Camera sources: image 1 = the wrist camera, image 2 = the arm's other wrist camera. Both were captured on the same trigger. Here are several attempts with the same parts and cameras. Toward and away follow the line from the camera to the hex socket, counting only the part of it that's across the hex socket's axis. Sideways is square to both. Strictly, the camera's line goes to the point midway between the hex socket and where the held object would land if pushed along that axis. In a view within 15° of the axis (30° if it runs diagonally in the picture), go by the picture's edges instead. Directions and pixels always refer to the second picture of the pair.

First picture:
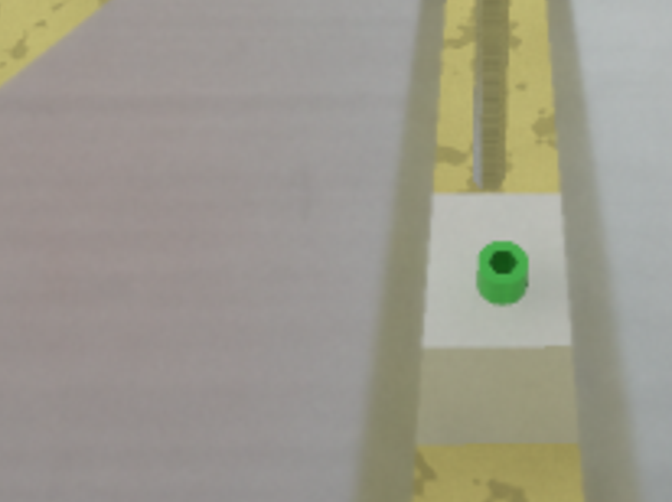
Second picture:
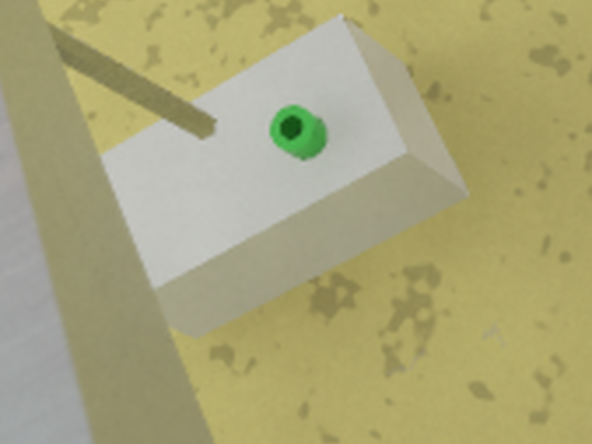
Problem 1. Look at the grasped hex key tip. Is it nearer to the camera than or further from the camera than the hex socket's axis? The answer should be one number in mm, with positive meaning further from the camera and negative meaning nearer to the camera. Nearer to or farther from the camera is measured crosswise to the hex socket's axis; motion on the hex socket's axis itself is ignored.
-5
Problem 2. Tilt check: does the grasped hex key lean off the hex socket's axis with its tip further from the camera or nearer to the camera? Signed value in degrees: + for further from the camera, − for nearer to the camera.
+1
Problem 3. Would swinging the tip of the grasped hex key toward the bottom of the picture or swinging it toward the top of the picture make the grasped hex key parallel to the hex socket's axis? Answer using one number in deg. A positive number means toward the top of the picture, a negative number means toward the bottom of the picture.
-1

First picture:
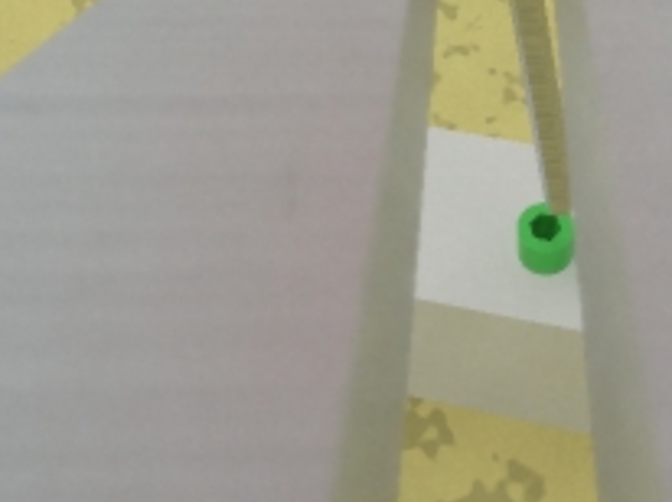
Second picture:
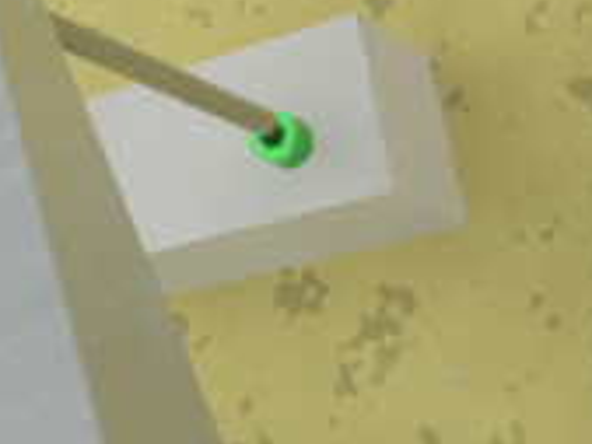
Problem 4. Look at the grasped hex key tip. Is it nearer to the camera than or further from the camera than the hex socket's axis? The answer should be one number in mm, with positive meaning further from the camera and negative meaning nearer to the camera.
-2
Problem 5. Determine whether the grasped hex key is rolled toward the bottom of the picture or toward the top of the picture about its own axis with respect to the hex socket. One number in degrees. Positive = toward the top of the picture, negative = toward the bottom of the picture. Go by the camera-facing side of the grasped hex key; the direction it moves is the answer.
+9
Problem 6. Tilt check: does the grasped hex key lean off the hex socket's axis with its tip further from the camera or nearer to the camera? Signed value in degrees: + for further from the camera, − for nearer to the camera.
-9
